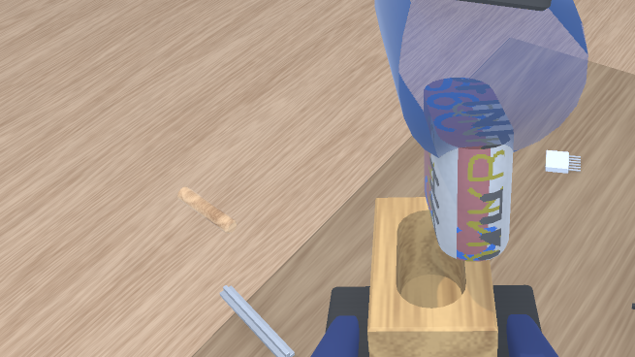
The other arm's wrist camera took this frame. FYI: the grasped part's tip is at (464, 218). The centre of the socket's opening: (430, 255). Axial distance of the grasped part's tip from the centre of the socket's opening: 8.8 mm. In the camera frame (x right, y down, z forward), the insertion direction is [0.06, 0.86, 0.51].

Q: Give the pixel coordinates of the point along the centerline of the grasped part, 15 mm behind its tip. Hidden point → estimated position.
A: (466, 121)
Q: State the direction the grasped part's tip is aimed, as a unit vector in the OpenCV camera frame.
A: [0.04, 0.90, 0.43]
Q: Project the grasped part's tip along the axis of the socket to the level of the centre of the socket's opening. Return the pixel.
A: (464, 265)
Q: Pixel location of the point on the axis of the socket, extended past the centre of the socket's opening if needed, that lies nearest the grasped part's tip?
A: (428, 208)
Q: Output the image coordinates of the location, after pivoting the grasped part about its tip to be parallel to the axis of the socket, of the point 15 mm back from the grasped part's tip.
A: (464, 126)
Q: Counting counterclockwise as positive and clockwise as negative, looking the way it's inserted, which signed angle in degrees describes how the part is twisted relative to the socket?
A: 8°
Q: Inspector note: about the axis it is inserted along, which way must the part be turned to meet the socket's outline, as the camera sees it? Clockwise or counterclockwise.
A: clockwise
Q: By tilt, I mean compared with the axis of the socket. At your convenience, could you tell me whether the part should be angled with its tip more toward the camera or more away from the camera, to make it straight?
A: Away
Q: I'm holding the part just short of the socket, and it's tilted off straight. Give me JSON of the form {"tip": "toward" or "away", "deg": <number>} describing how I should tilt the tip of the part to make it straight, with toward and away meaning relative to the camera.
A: {"tip": "away", "deg": 5}
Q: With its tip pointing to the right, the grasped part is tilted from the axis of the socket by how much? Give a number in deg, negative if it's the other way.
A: -1
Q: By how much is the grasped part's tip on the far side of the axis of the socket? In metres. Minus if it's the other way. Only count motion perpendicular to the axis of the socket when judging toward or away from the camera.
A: -0.0021
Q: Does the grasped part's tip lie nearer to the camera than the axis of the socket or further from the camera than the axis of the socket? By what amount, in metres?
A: 0.0021 m nearer
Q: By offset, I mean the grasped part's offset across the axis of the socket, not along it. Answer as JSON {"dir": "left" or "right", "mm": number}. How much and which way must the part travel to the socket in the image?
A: {"dir": "left", "mm": 4.9}
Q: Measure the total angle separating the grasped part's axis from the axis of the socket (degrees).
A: 5
